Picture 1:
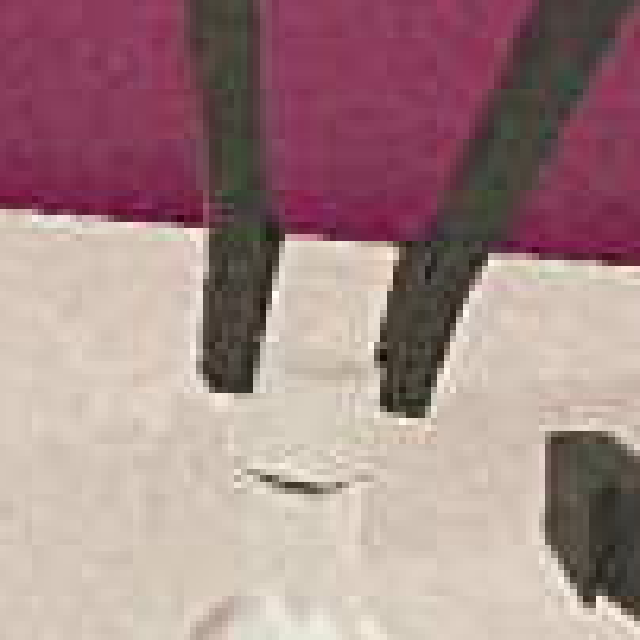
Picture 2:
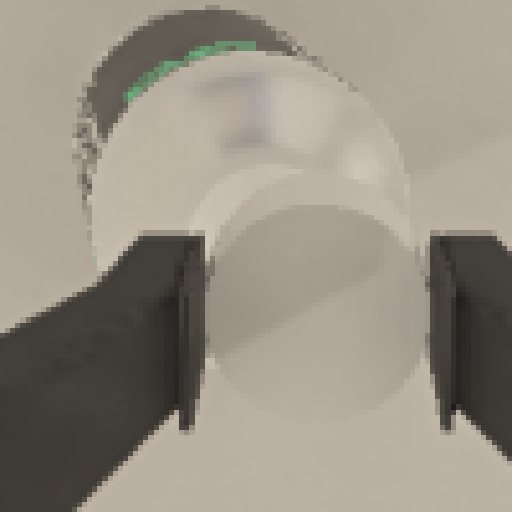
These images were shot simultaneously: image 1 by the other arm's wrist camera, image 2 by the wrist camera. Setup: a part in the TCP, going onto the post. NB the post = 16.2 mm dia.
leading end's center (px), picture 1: (295, 458)
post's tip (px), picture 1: (307, 472)
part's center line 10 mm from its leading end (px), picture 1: (309, 393)
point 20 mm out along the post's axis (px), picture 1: (315, 340)
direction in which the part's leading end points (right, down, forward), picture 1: [-0.19, 0.92, 0.34]
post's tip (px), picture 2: (290, 279)
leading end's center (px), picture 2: (317, 274)
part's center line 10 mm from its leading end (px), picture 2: (317, 301)
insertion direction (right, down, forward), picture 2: [-0.15, -0.24, 0.96]
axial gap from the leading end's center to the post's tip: 2.6 mm
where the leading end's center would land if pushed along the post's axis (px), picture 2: (313, 268)
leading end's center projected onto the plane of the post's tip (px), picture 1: (294, 475)
